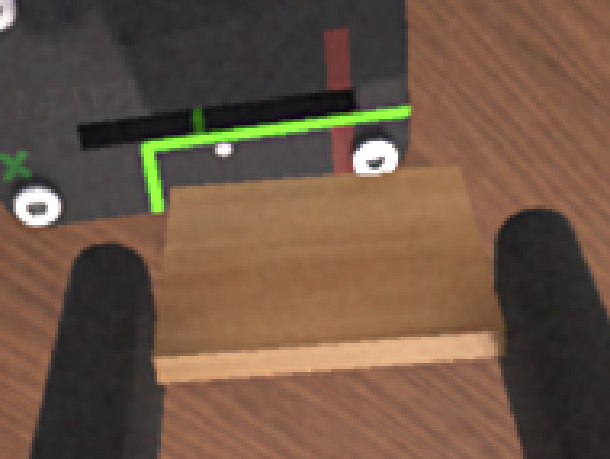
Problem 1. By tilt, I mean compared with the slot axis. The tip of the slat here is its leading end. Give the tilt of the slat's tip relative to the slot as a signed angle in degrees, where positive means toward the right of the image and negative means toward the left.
+5°
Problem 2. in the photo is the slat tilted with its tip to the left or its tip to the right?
right
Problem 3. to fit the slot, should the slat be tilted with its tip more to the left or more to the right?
left
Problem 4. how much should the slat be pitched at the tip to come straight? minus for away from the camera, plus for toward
+5°
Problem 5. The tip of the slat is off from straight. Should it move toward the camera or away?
toward
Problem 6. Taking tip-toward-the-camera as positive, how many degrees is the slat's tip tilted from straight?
-5 degrees
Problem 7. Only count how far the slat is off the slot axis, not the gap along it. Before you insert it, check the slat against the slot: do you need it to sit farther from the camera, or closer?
Closer
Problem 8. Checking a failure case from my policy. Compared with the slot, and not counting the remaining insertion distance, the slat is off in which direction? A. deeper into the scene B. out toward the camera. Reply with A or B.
A
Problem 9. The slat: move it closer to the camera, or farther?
Closer
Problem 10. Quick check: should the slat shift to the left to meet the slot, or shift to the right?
It should shift to the left.
